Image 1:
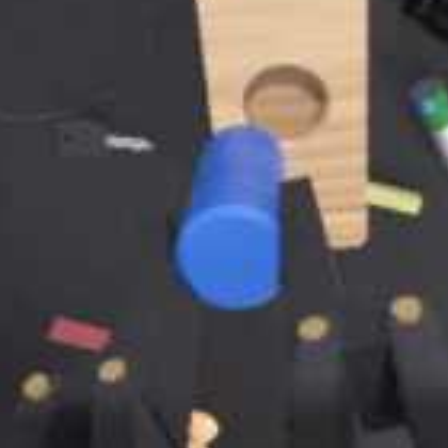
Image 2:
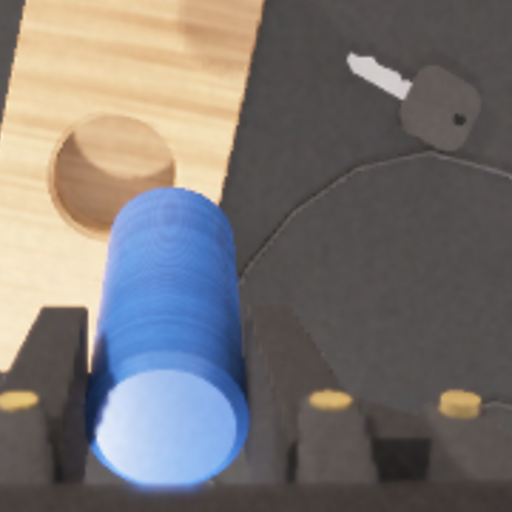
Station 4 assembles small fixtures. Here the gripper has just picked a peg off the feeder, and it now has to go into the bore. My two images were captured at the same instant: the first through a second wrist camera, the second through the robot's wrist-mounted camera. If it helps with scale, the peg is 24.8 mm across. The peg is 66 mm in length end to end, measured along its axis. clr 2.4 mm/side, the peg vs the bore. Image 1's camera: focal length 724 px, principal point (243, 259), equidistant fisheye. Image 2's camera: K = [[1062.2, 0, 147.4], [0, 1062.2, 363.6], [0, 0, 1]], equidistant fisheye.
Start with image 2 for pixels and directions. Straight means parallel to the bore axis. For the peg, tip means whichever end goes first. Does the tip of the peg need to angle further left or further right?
Further left

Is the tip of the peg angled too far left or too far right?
Too far right

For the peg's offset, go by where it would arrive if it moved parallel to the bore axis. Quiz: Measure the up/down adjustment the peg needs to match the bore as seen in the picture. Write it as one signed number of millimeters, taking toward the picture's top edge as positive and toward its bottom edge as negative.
+6.3 mm

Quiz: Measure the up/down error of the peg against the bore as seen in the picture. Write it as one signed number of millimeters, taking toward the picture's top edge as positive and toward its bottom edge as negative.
-6.3 mm

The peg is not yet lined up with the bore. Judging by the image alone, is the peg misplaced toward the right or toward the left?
Toward the right

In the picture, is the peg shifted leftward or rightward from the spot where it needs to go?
It's shifted rightward.

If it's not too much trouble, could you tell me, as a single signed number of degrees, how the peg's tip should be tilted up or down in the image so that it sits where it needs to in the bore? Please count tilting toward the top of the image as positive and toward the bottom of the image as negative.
-12.6°

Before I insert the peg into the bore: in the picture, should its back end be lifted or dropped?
Lifted

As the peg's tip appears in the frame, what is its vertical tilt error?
Tip tilted up
